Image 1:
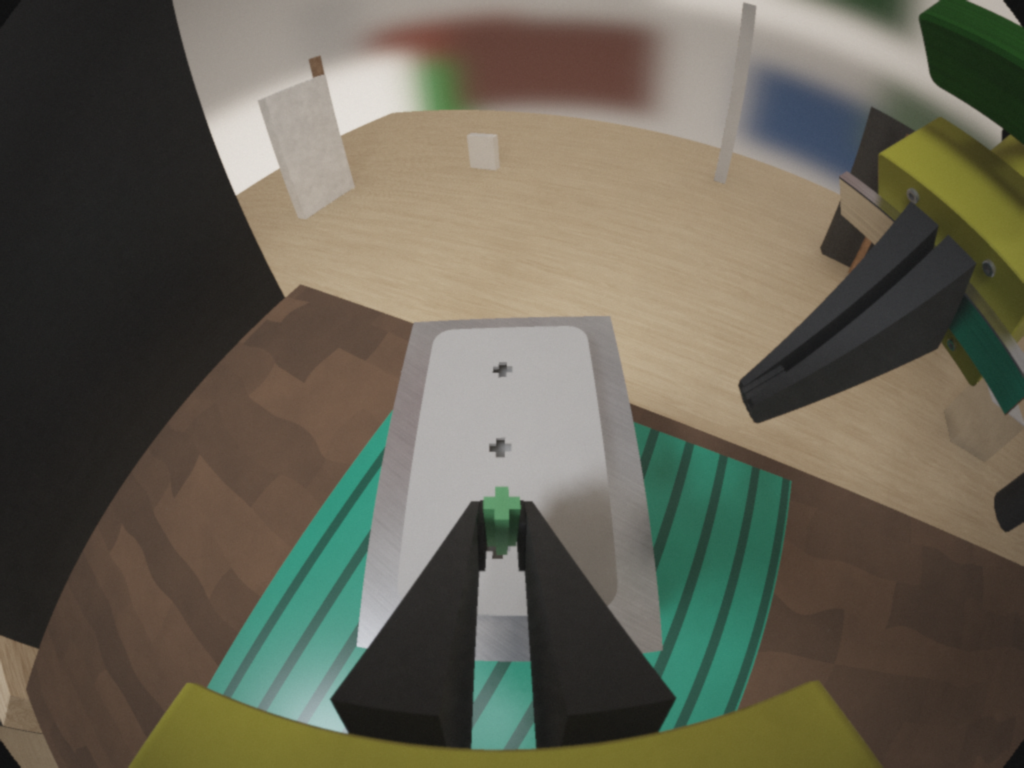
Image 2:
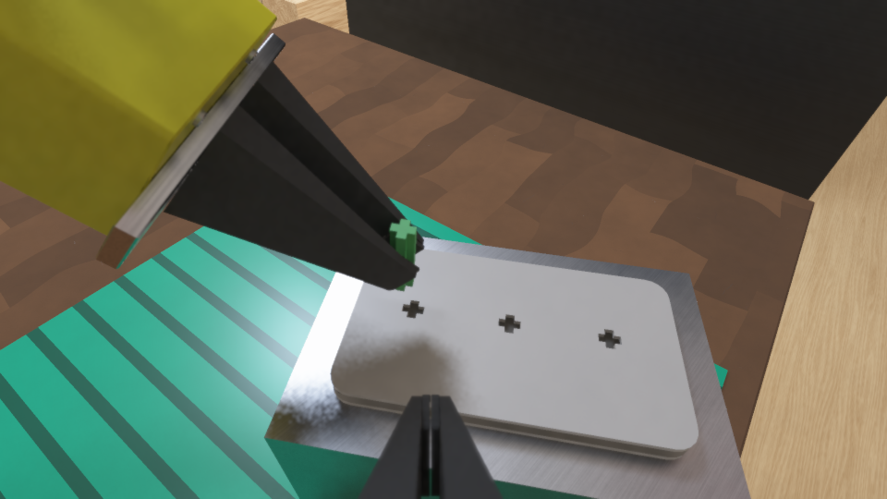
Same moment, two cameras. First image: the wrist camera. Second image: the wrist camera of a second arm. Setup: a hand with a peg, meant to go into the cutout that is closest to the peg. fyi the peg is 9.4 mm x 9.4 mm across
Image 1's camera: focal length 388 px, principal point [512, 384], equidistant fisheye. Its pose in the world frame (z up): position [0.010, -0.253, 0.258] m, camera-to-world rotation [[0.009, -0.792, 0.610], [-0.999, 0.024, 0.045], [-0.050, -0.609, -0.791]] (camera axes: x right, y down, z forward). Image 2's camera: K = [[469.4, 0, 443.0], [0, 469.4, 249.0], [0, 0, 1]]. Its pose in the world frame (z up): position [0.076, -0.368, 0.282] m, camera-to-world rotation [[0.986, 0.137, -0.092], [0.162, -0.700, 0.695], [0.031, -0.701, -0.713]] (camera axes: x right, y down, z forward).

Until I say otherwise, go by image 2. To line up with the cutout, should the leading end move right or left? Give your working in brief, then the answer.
Leading end at [402, 281], cutout at [413, 309]
Gap along the axis ≈ 22.3 mm
Pushed straight in, it lands at [403, 313]
Its miss has a component of 9.4 px left
Scale that way ≈ 2.19 px/mm
Offset = 9.4 / 2.19 = 4.3 mm
Answer: Right

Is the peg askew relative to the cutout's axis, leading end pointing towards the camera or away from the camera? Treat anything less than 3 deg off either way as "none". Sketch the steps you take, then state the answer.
Leading end at [402, 281]
30 mm back along its center line: [403, 234]
If it were straight, that would be at [399, 229]
The difference has a component of 4.6 px towards the camera
At about 1.83 px/mm, that's 4.6 / 1.83 = 2.5 mm
Its top leans asin(2.5 / 30) = 5° that way, so its leading end points away from the camera
Answer: Away

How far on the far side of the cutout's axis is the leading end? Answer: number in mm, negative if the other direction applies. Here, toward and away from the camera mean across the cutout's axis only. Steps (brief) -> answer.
Image 2: leading end at [402, 281], cutout at [413, 309]
Image 1: leading end at [501, 541], cutout at [497, 546]
Let g be the gap along the axis, d the offset away from image 2's camera, and s the offset to the right in image 2
s ≈ -4.3 mm
In image 2 it looks 11.6 mm out along the axis: 0.61 g + 0.8 d + 0.01 s = 11.6
In image 1 it looks 1.8 mm across the axis (right is positive): -0.99 d + 0.11 s = 1.8
Solving: g = 22.1 mm, d = -2.3 mm
Answer: -2.3

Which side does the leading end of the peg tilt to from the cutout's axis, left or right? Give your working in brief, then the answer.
Leading end at [402, 281]
30 mm back along its center line: [403, 234]
If it were straight, that would be at [399, 229]
The difference has a component of 3.3 px right
At about 2.68 px/mm, that's 3.3 / 2.68 = 1.2 mm
Its top leans asin(1.2 / 30) = 2° that way, so its leading end points left
Answer: Left

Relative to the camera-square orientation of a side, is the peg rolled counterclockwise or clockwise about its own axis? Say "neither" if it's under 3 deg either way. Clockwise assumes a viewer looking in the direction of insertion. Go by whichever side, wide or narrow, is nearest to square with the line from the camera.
Clockwise
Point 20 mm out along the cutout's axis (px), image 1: [492, 533]
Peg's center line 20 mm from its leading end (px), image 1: [501, 520]
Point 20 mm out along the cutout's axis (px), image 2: [412, 280]
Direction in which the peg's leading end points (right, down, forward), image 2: [-0.08, 0.64, 0.76]
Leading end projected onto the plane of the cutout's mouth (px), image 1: [506, 555]
